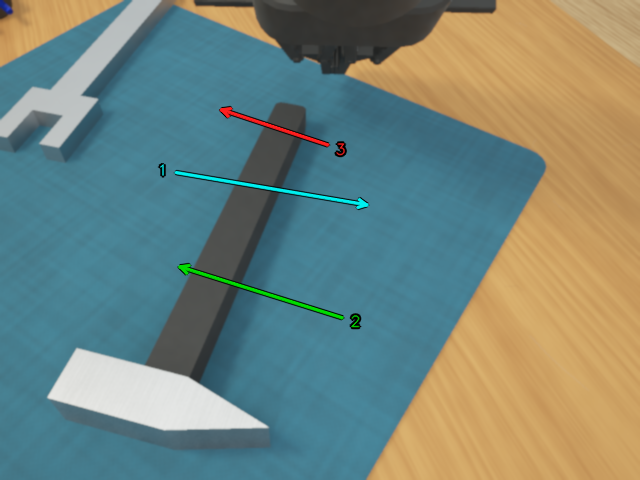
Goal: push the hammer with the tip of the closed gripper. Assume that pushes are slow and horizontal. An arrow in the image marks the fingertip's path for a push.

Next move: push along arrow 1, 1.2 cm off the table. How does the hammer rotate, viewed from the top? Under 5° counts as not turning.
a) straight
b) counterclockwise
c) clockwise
c
